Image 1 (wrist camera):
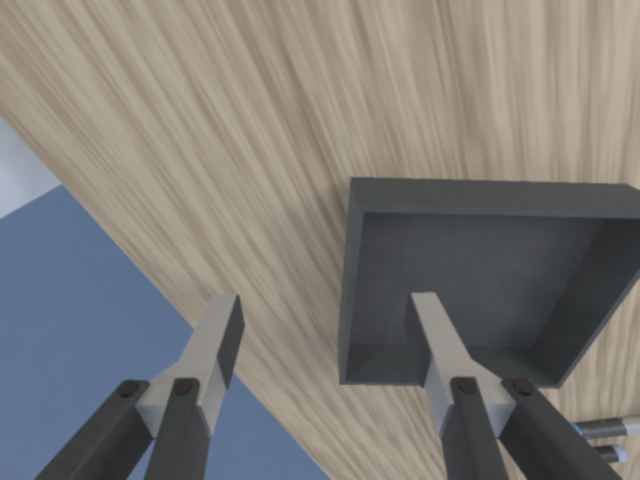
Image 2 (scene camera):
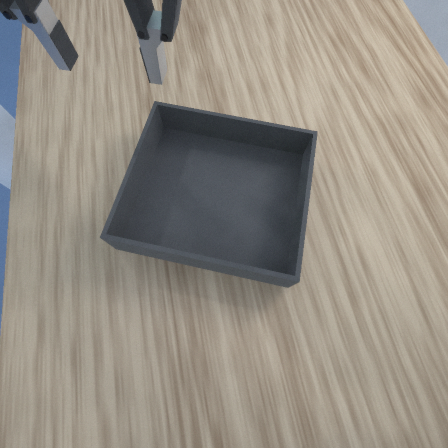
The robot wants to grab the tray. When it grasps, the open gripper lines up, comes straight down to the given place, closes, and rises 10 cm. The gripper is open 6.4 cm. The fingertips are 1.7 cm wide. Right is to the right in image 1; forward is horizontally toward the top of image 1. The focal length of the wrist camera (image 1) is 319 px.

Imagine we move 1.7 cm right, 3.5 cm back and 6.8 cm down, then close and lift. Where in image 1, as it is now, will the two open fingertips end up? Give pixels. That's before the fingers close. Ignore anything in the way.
(299, 273) and (401, 272)

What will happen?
It's held firmly, and lifts cleanly.

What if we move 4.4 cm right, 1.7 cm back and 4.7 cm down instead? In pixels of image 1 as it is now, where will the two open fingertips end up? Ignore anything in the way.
(345, 270) and (463, 269)

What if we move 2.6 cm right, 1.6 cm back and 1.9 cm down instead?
(310, 304) and (447, 303)
